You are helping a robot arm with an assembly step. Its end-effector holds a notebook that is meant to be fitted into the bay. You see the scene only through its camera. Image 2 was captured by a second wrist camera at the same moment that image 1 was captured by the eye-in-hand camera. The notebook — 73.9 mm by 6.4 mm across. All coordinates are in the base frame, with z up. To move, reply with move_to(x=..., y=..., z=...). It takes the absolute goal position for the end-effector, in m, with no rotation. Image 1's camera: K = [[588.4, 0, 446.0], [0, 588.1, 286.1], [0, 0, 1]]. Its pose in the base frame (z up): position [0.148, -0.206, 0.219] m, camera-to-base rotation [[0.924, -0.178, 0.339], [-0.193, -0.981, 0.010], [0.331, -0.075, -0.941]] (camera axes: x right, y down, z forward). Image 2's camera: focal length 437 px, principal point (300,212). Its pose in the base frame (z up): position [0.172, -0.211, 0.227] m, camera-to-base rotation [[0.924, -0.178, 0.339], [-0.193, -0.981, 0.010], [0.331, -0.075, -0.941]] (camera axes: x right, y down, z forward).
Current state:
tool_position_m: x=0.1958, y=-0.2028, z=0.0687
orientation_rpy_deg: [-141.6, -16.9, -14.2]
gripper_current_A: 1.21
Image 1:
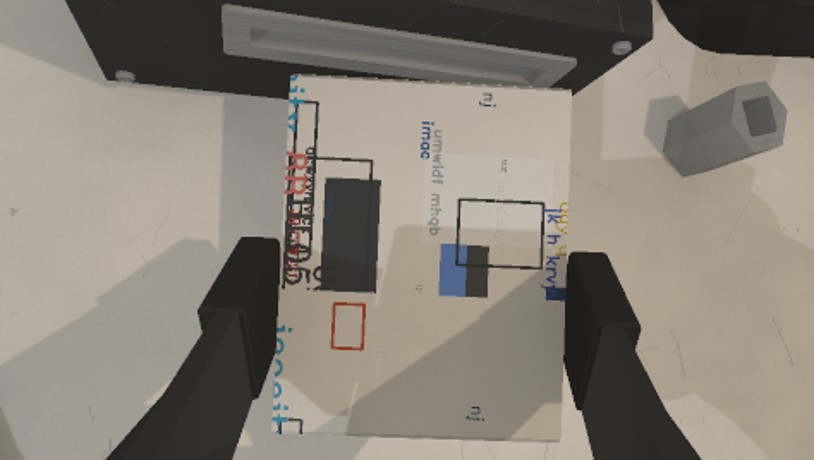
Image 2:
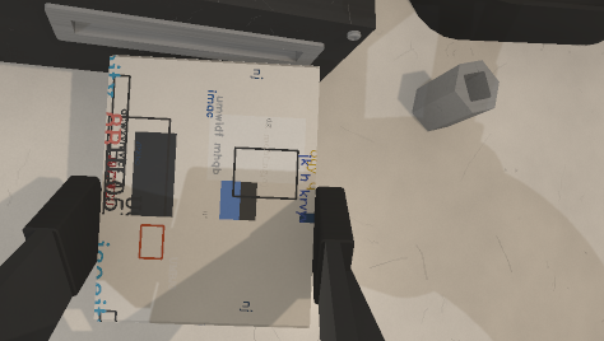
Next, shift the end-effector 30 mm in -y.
move_to(x=0.1958, y=-0.2328, z=0.0687)
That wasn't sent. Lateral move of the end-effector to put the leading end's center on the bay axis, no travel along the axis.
move_to(x=0.1880, y=-0.2013, z=0.0719)
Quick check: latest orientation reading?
[-141.6, -16.9, -14.2]
